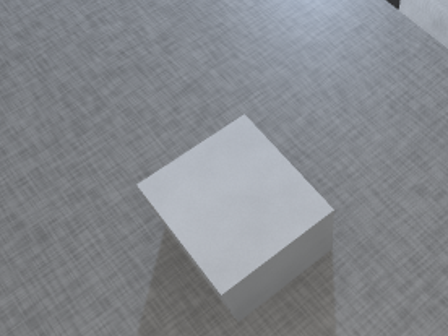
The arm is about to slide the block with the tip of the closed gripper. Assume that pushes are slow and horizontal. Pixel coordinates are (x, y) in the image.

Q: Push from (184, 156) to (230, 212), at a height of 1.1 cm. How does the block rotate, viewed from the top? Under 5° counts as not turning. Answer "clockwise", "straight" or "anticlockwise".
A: straight
